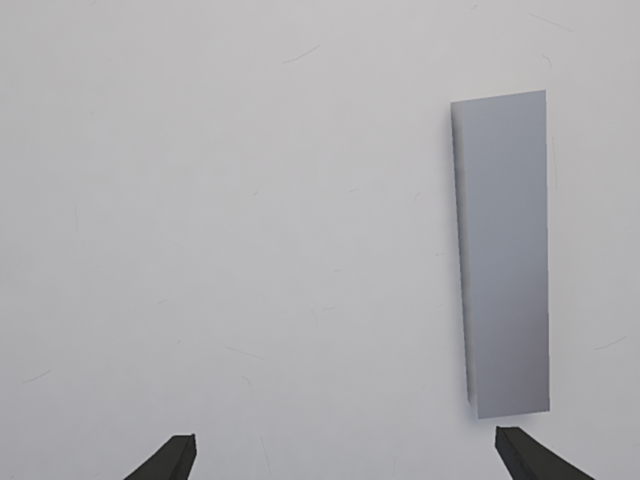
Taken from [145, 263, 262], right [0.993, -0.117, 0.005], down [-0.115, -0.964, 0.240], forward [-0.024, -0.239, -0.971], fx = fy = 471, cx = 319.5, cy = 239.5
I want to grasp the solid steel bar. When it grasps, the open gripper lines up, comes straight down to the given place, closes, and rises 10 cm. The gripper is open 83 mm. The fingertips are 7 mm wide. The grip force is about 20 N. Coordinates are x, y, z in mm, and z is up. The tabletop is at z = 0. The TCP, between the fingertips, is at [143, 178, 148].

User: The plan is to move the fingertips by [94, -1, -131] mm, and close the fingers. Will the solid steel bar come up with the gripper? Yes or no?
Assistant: Yes

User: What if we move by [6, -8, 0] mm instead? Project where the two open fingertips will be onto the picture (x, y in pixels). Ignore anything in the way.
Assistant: [222, 465] and [516, 458]

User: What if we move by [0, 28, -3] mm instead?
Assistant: [180, 347] and [487, 339]

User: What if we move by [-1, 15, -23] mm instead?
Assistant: [203, 355] and [464, 348]

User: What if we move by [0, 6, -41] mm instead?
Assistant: [221, 354] and [452, 348]
